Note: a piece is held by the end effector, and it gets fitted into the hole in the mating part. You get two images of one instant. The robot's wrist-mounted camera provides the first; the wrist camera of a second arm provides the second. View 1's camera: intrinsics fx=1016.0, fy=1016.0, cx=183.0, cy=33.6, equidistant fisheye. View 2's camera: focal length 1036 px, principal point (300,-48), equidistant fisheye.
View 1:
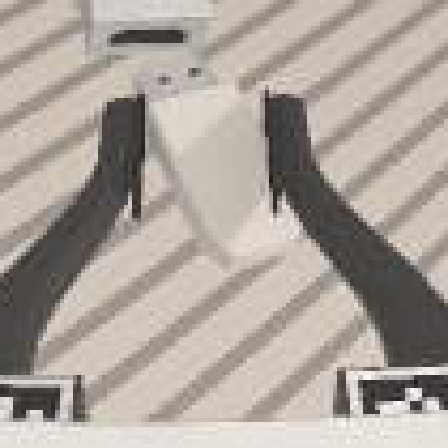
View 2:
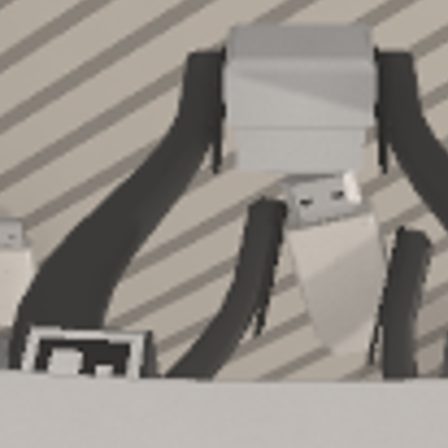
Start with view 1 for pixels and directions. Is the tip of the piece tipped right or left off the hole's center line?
left

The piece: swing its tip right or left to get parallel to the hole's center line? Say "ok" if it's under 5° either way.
right

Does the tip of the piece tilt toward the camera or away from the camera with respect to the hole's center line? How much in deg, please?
4° away

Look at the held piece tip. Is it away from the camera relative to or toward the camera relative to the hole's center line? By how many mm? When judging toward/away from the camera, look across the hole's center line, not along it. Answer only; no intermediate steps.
1.9 mm away
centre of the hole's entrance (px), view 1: (149,36)
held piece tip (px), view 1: (168,65)
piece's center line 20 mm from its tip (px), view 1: (212,151)
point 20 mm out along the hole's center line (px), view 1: (163,131)
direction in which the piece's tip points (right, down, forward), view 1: [-0.40, -0.75, 0.52]
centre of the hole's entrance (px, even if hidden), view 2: (300,153)
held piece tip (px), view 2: (316,174)
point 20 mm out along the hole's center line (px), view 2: (300,235)
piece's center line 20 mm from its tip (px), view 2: (340,258)
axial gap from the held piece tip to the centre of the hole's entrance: 5.8 mm
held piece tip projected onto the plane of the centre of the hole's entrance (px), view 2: (316,149)
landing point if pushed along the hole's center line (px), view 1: (164,39)
